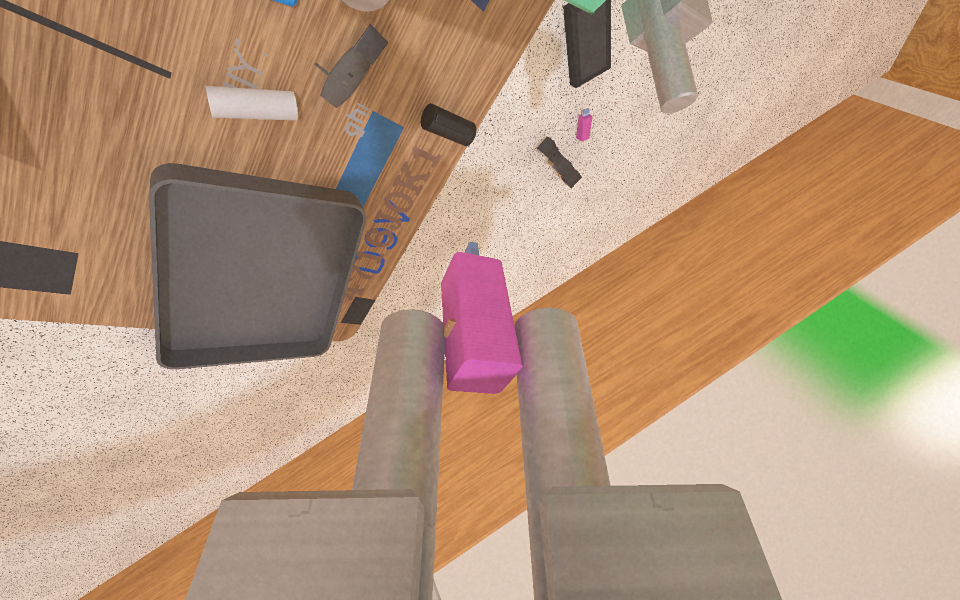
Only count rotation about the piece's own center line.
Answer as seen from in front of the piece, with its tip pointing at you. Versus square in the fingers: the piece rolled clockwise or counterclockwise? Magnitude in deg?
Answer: Counterclockwise, 22°
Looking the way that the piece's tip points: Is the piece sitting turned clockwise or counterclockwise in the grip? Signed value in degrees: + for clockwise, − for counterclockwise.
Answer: 22
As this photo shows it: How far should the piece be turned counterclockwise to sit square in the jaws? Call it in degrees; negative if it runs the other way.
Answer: 22
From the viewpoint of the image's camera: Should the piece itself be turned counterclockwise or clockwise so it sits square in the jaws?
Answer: Counterclockwise
